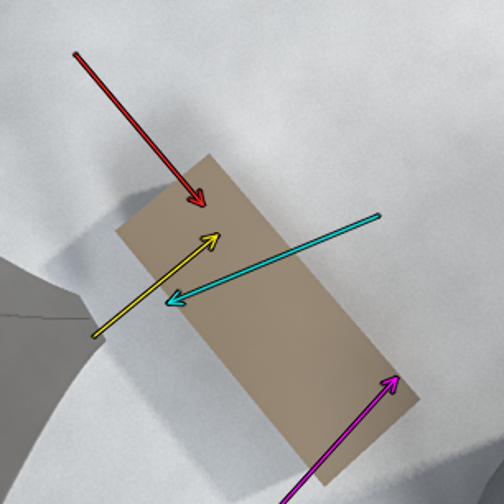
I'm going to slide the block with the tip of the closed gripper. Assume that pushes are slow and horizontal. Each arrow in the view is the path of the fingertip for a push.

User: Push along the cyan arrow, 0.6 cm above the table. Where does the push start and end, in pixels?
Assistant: From (378, 215) to (168, 302)

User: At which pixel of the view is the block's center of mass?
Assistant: (264, 312)

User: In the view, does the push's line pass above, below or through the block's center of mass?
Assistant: Above it

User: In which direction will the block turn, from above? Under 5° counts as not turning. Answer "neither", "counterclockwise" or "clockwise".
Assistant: counterclockwise
